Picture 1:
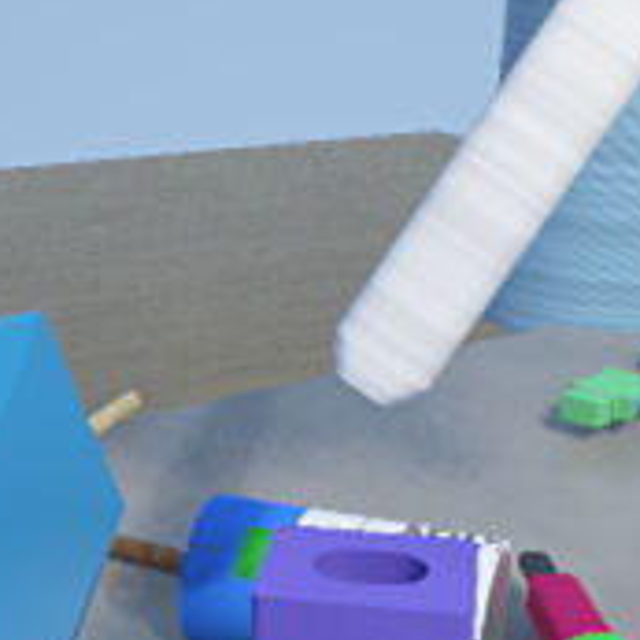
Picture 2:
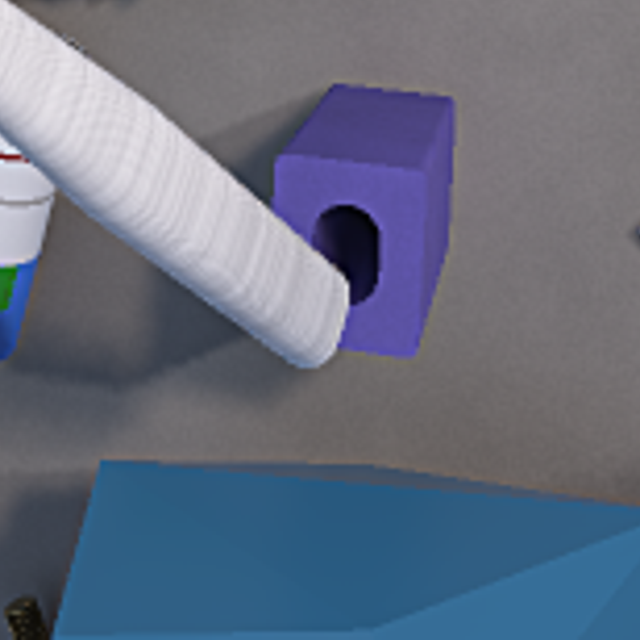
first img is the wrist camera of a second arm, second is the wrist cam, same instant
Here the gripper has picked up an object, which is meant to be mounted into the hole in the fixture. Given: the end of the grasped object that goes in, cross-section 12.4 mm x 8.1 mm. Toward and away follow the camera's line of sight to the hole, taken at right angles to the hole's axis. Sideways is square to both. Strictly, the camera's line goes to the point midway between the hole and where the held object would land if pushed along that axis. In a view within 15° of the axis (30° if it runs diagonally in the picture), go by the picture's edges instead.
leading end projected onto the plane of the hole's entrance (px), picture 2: [348, 272]
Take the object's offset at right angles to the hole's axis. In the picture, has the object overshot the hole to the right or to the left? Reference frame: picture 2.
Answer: It has overshot to the right.
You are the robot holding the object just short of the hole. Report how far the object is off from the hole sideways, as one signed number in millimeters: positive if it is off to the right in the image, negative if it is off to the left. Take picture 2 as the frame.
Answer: +1.3 mm
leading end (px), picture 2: [324, 324]
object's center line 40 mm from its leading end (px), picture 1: [571, 83]
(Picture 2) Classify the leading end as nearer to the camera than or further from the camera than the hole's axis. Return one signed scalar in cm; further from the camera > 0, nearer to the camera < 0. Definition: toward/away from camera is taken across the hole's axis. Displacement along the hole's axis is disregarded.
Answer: 0.18
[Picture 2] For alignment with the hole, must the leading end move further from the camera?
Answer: no
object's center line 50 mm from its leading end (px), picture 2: [163, 194]
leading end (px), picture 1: [361, 389]
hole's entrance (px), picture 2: [345, 255]
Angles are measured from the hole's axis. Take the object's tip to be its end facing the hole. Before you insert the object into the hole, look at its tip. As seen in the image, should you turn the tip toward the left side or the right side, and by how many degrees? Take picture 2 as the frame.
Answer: The left side, 24 degrees
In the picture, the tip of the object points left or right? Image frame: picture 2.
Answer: right
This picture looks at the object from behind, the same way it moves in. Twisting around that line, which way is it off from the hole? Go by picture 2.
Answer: Clockwise.
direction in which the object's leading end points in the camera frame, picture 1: [-0.57, 0.81, 0.13]
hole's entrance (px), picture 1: [370, 566]
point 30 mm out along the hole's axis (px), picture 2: [310, 327]
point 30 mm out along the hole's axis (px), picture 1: [386, 317]
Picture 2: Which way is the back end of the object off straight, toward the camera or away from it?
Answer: Toward the camera, by 24°.
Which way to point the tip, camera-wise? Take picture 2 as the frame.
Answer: Toward the camera.
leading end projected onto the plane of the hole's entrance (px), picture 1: [351, 566]
